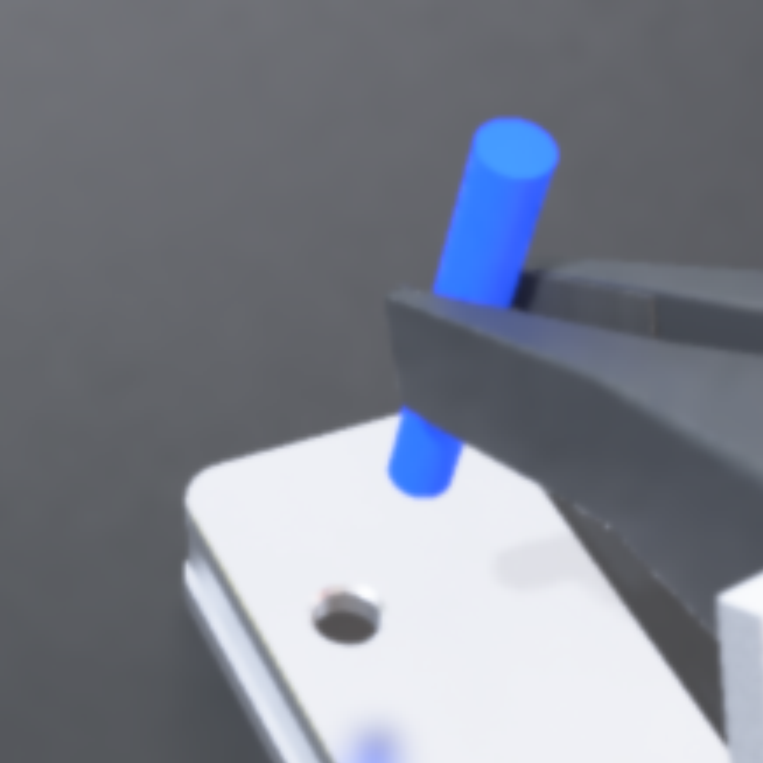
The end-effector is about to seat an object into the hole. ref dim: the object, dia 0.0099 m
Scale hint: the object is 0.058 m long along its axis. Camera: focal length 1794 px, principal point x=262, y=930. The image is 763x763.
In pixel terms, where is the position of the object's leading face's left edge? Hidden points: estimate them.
x=387, y=466
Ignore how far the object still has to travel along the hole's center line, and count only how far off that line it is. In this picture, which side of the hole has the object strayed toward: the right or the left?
It has strayed toward the right.
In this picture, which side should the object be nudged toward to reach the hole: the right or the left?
It should be nudged toward the left.
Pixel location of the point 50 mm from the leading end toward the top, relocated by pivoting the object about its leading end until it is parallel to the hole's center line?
x=469, y=171
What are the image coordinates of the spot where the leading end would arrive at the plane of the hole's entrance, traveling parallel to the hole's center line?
x=395, y=620
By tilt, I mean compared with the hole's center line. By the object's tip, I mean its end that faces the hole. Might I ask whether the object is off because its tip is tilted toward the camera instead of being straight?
No
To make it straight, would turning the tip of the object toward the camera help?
Yes
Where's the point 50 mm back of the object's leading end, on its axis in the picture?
x=500, y=200
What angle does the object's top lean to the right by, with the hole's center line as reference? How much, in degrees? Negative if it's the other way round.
4.8
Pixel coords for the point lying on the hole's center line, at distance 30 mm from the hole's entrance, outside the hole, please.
x=365, y=477
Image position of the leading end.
x=420, y=472
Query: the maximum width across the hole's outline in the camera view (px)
70 px
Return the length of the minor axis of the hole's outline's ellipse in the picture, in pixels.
52 px
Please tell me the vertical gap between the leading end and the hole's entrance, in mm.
32.1 mm
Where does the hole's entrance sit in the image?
x=347, y=614
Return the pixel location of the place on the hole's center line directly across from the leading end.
x=366, y=466
